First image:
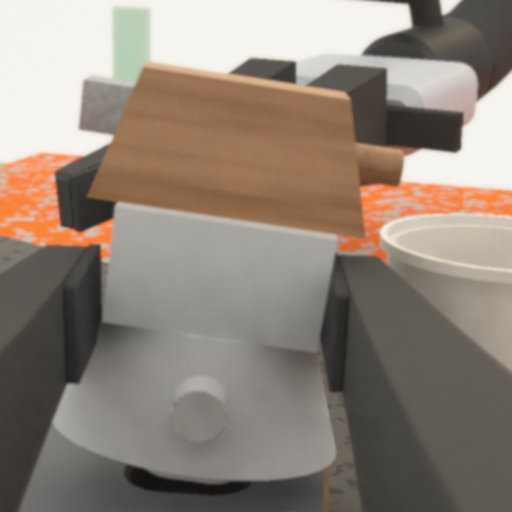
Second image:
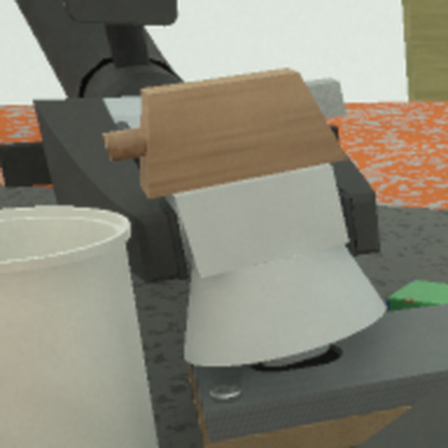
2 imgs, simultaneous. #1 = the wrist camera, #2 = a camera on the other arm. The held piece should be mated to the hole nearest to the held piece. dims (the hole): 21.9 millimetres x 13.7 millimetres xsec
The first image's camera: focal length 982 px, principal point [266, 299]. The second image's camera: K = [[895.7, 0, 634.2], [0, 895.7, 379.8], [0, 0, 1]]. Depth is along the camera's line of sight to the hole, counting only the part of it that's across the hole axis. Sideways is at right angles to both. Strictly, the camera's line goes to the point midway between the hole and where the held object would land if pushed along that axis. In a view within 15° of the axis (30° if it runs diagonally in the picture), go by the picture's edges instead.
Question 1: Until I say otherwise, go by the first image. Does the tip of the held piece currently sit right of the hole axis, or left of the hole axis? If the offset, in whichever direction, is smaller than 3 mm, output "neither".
neither
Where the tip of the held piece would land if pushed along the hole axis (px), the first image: [190, 472]
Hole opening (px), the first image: [189, 472]
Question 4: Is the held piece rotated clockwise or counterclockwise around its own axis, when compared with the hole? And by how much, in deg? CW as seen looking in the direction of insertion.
5 degrees counterclockwise
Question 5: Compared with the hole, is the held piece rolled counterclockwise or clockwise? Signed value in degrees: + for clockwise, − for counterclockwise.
-5
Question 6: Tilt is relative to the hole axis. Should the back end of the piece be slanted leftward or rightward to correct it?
It should be slanted leftward.
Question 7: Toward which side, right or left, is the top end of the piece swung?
right
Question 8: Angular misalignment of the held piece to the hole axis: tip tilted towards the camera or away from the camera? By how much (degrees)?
1 degree away
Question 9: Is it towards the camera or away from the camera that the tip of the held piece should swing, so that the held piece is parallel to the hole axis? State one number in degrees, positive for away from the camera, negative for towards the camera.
-1
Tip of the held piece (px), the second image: [295, 353]
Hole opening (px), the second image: [295, 357]
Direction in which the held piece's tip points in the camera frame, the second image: [0.06, 0.88, 0.47]
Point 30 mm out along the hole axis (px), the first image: [192, 315]
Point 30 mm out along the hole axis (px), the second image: [281, 247]
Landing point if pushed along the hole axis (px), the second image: [296, 357]
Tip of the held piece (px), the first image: [190, 466]
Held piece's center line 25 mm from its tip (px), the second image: [271, 263]
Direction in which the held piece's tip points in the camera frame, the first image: [-0.16, 0.94, 0.31]
